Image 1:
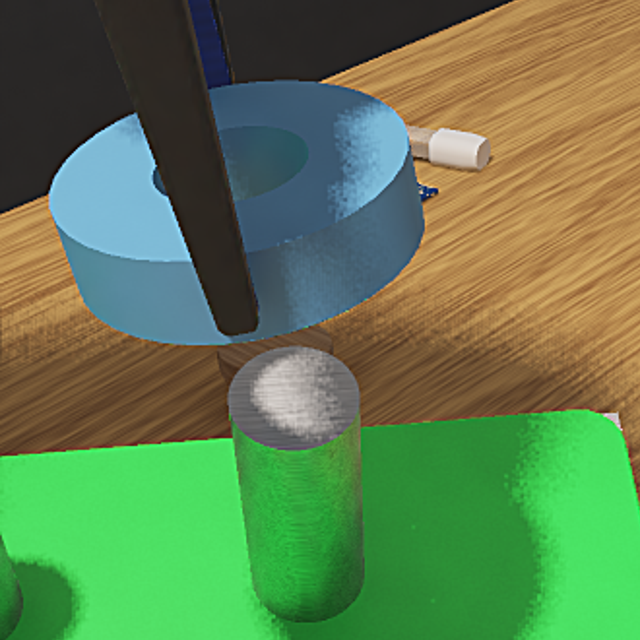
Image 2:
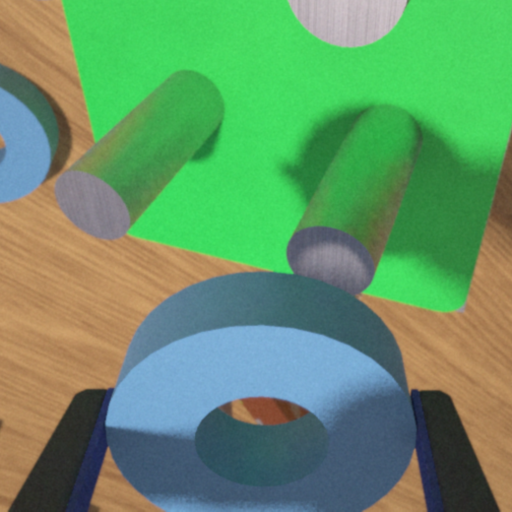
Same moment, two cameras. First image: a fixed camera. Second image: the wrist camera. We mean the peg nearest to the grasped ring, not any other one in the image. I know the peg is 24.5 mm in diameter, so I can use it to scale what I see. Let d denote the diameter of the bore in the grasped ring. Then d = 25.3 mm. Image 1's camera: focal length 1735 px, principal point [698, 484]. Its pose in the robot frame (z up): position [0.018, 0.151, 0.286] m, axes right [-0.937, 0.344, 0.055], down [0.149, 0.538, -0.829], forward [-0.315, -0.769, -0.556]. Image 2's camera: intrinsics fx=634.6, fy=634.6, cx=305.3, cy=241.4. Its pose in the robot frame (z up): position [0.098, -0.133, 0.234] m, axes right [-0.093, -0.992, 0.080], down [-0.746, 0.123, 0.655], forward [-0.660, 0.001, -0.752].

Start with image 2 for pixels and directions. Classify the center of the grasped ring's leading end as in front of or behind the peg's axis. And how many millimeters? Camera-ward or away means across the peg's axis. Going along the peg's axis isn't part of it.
in front, 4.4 mm
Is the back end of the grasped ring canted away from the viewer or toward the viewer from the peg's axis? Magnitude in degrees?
toward, 14 deg
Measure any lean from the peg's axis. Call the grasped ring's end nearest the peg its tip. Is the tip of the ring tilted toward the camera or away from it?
away
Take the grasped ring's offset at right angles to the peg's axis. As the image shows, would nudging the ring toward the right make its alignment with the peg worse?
No
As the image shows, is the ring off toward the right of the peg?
No
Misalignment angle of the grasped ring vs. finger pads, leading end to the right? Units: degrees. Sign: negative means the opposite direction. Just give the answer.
0
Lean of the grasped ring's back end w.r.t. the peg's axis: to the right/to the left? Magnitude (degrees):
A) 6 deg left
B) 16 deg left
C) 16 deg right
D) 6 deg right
C
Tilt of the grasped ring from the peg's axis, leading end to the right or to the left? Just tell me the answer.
left
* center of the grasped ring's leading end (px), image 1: [253, 246]
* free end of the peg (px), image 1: [294, 397]
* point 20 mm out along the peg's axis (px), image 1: [289, 332]
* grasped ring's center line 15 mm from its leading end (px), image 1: [231, 167]
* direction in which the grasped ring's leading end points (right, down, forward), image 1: [0.07, 0.76, 0.64]
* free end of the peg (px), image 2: [329, 263]
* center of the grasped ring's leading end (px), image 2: [265, 383]
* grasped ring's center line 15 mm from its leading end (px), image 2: [262, 441]
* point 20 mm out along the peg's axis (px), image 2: [305, 316]
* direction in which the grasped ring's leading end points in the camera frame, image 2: [-0.01, -0.54, 0.84]
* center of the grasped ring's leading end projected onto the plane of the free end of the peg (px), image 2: [328, 249]
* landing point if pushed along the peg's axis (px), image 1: [269, 401]
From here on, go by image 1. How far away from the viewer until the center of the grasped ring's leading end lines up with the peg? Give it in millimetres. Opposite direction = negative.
0.5
